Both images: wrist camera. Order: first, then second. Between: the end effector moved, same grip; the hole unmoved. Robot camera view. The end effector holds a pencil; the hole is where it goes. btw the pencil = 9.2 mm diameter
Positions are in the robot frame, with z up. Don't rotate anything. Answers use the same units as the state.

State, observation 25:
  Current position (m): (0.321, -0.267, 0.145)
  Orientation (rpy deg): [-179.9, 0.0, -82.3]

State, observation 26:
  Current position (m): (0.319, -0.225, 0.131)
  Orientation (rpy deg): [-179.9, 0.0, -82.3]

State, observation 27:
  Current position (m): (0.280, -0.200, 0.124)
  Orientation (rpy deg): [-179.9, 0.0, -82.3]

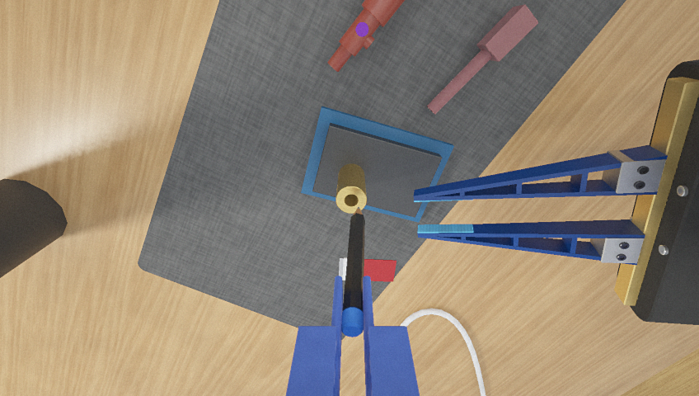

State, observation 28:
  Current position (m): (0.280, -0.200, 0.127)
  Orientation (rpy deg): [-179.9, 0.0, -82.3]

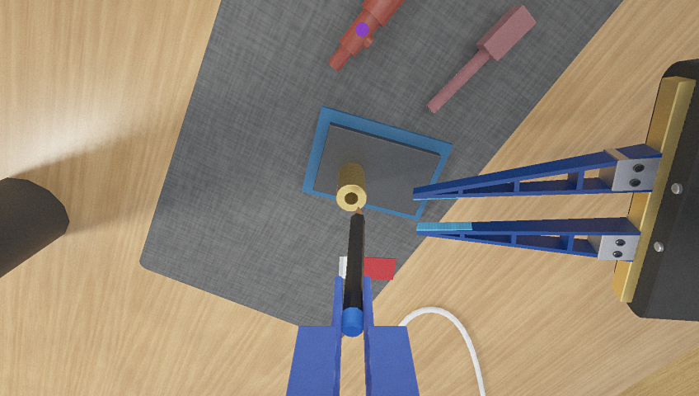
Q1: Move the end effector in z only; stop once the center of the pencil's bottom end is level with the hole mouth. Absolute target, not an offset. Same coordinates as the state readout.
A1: (0.280, -0.200, 0.116)

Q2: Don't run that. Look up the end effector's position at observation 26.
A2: (0.319, -0.225, 0.131)

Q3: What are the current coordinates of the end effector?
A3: (0.280, -0.200, 0.127)
